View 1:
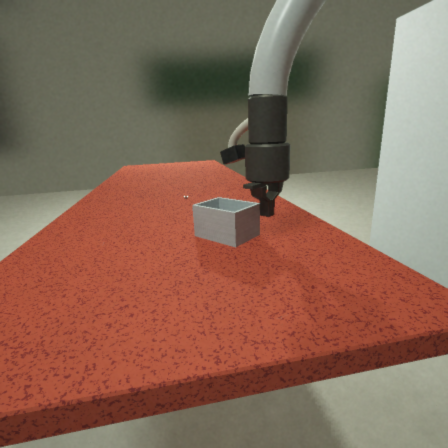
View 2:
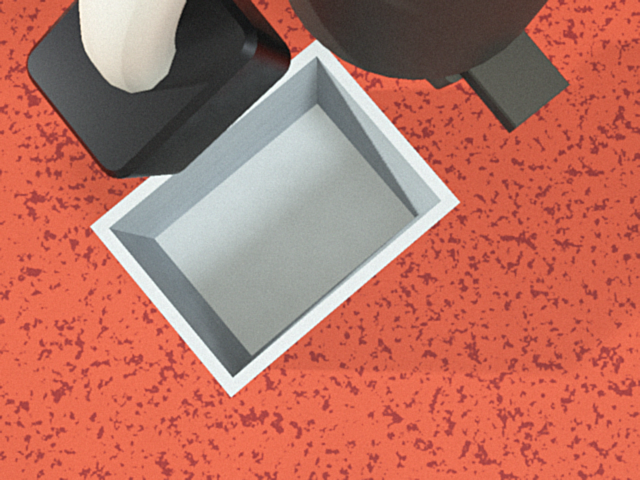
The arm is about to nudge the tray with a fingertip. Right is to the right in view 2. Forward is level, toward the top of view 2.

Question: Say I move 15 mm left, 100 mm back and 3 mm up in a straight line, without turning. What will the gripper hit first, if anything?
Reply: The tray
